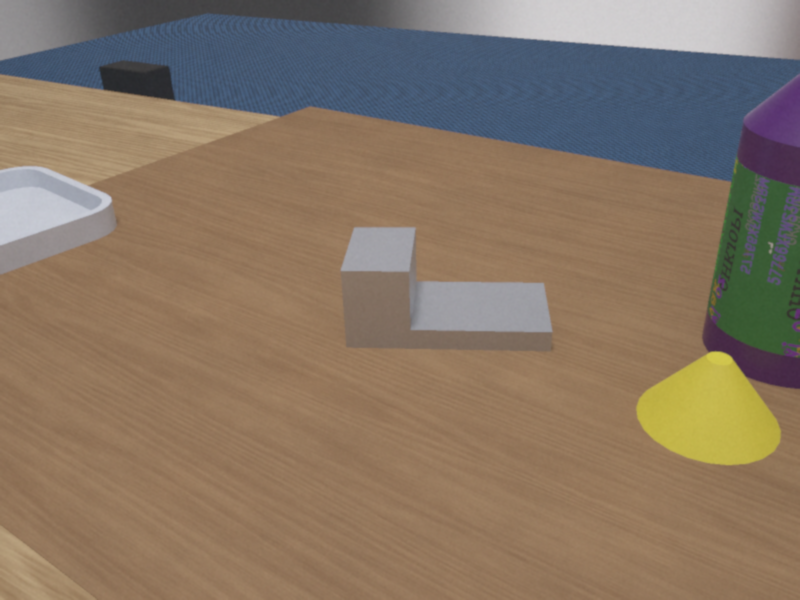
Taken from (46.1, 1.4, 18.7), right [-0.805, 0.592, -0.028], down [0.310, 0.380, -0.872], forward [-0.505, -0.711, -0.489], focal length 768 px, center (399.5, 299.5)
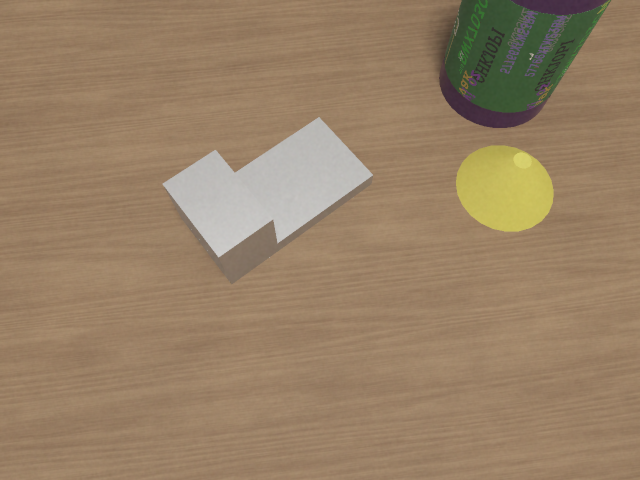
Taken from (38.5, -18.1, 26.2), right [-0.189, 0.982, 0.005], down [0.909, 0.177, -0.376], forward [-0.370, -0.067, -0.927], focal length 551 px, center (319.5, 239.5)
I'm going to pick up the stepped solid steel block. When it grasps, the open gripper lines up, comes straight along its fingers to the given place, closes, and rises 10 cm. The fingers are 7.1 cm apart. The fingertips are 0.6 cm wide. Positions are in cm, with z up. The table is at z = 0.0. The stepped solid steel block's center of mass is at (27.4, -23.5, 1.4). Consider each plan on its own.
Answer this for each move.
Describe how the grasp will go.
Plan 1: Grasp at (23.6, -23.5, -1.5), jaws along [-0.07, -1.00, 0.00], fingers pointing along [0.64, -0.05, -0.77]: A finger hits the table on the way in.
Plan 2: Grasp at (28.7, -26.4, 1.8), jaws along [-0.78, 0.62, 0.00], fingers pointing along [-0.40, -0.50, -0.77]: It's held firmly, and lifts cleanly.
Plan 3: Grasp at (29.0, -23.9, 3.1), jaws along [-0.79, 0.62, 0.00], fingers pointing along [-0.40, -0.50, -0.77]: It's held firmly, and lifts cleanly.
